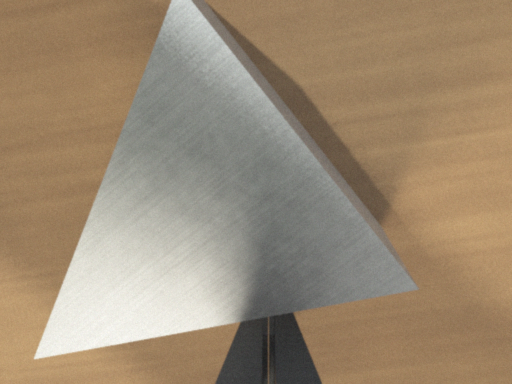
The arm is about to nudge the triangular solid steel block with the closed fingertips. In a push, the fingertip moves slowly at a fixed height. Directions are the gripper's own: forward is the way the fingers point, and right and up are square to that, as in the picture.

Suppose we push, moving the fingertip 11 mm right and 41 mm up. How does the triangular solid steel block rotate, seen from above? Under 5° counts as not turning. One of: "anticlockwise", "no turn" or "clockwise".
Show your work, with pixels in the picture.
The push goes from (268, 319) to (312, 179).
In the picture, it goes mostly up.
The center of mass is at (217, 197). Projected to the push's height, it's at (222, 182).
The push's line passes right of the center of mass.
Pushing up, right of the center of mass, turns it counterclockwise.
Answer: anticlockwise
